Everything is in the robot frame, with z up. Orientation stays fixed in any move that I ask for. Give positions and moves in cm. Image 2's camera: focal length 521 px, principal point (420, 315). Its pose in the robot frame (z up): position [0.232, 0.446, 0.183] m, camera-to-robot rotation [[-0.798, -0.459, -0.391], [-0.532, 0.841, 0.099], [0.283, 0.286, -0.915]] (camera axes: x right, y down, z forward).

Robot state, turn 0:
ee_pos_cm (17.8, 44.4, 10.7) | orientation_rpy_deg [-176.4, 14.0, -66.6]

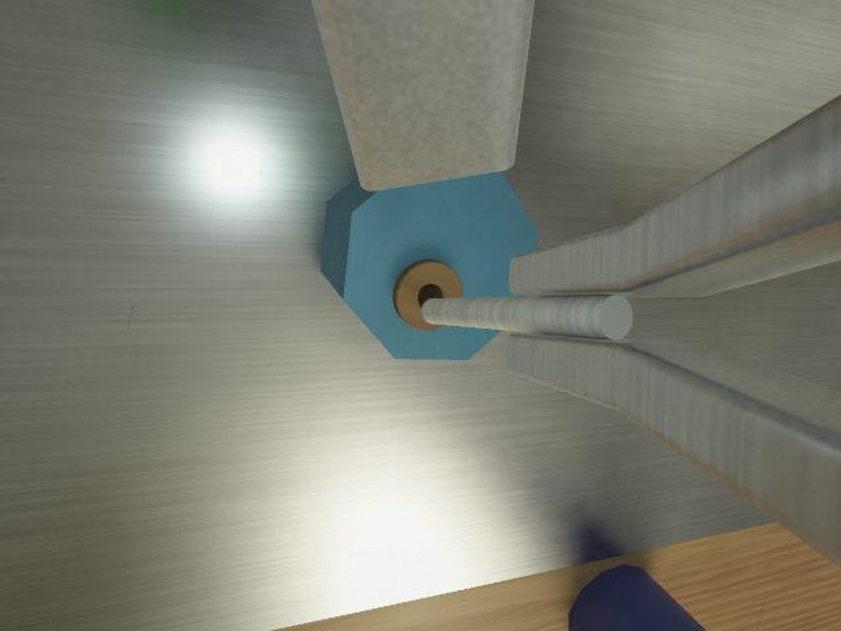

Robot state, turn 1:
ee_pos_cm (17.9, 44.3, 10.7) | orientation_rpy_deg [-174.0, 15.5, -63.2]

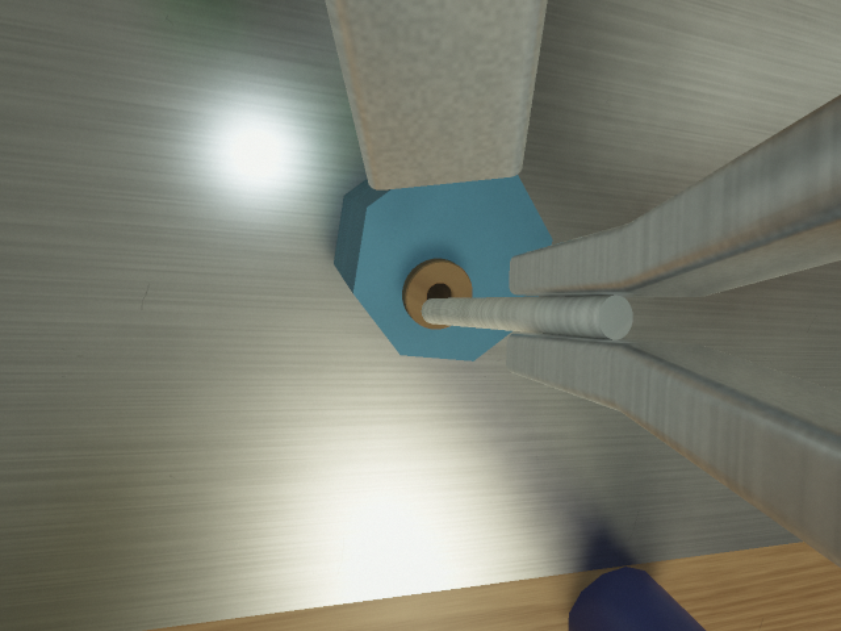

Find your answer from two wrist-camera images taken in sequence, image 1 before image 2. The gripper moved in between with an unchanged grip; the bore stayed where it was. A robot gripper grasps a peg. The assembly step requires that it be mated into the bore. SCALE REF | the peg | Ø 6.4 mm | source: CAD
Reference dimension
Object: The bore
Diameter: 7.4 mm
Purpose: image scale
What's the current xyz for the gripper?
(17.9, 44.3, 10.7)
